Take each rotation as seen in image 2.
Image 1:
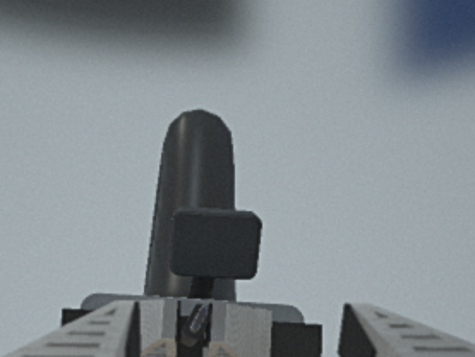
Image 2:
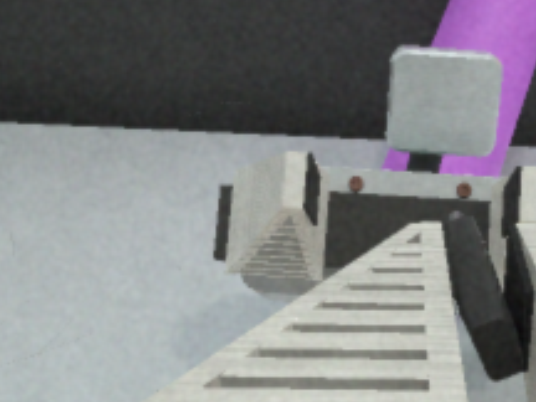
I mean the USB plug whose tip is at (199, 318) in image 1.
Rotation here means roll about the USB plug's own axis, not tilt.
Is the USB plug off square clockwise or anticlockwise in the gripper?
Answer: anticlockwise
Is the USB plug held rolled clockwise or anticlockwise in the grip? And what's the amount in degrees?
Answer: anticlockwise, 24°
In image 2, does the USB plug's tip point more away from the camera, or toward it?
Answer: away
